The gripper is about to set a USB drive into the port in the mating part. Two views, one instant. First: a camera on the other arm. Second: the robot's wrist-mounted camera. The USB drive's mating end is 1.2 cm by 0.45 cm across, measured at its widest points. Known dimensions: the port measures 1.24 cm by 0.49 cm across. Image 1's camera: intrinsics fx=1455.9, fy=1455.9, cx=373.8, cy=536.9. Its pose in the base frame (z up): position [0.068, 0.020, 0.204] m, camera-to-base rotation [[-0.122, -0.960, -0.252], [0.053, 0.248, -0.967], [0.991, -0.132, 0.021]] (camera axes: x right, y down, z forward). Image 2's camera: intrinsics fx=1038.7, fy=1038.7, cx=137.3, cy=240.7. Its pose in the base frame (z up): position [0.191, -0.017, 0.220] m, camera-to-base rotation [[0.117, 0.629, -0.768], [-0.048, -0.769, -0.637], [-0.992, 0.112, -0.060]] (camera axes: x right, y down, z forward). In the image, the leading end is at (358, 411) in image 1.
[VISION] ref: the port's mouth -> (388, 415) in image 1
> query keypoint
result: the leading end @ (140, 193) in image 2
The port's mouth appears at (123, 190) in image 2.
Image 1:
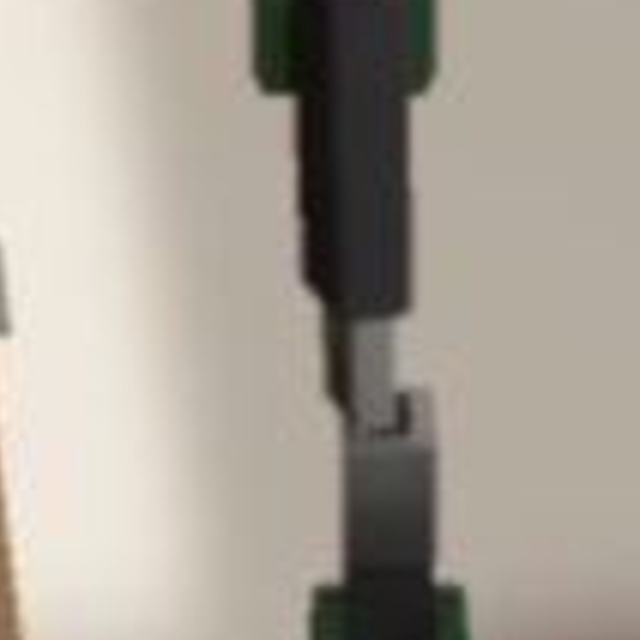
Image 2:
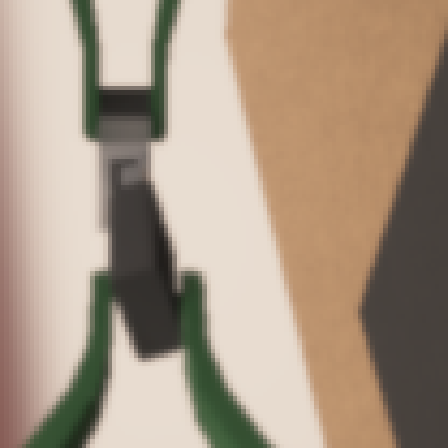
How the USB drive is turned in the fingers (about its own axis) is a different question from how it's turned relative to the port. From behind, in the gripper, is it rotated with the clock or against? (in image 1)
against
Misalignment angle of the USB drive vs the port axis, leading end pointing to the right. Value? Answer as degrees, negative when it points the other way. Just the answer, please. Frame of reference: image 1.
1.4
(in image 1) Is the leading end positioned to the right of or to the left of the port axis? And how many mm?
3.1 mm left
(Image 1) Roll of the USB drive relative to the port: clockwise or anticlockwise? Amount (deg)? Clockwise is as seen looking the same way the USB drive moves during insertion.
16.7 degrees anticlockwise
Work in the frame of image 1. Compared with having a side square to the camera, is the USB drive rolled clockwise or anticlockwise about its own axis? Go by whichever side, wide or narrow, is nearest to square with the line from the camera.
anticlockwise
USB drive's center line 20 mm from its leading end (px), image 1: (352, 219)
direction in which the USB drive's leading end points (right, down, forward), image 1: [0.02, 0.89, 0.45]
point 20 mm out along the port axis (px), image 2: (121, 241)
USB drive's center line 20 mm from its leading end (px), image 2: (143, 245)
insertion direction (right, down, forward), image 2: [0.00, -0.46, 0.89]
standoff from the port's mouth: 0.2 mm
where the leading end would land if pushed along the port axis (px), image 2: (140, 192)
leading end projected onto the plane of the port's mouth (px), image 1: (358, 413)
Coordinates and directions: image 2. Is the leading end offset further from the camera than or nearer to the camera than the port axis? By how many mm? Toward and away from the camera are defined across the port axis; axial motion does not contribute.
0.5 mm further
